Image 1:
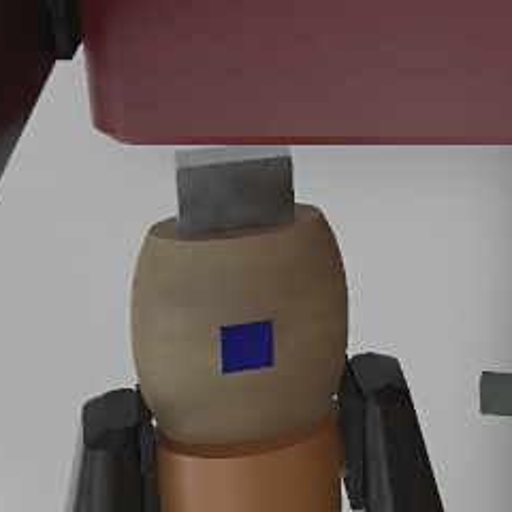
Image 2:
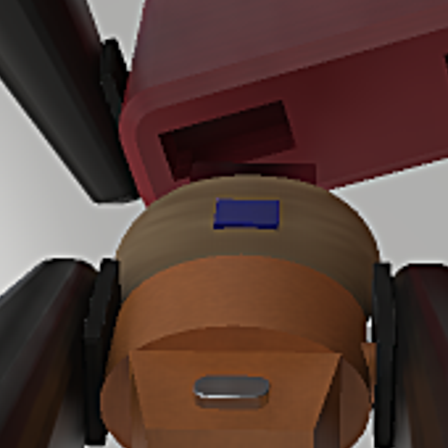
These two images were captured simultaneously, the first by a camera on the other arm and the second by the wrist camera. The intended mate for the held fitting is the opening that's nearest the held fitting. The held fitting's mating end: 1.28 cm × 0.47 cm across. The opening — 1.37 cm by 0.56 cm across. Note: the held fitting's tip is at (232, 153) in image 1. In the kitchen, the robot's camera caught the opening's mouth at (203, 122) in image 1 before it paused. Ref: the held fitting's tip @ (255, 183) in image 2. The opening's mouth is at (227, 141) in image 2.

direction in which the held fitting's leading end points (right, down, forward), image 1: [0.01, -0.95, -0.32]
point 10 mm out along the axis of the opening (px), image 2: (225, 177)
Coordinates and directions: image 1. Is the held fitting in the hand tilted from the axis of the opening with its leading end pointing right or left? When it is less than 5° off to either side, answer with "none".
none
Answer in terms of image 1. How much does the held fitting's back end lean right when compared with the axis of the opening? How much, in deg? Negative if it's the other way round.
-1
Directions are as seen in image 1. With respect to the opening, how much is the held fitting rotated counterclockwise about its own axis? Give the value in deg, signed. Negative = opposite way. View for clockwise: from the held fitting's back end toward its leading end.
-17
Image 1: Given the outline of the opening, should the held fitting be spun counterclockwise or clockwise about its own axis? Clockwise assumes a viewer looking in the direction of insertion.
counterclockwise
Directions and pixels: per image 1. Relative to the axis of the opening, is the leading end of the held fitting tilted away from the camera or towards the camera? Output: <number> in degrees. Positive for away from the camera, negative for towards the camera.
1
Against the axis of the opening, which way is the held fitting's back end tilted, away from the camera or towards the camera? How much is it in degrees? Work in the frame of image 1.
towards, 1°
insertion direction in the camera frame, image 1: [0.00, -0.94, -0.34]
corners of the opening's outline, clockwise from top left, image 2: (157, 134), (282, 99), (297, 147), (174, 181)
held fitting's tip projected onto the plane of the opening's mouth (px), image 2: (255, 163)
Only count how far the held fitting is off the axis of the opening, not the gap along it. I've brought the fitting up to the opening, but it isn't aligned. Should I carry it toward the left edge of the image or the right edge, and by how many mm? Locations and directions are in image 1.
The left edge, 2.8 mm
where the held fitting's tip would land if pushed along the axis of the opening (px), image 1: (229, 109)
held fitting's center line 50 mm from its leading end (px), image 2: (234, 412)
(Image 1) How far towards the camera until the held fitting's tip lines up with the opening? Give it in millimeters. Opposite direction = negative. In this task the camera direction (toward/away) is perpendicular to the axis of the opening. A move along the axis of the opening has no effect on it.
2.7
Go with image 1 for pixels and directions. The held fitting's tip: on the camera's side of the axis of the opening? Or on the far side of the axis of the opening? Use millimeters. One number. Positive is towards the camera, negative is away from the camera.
-2.7
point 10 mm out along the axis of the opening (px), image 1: (210, 204)
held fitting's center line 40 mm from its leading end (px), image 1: (249, 455)
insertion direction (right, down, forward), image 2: [-0.01, -0.46, 0.89]
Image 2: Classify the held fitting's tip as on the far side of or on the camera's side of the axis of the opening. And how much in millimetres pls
far side, 2.4 mm
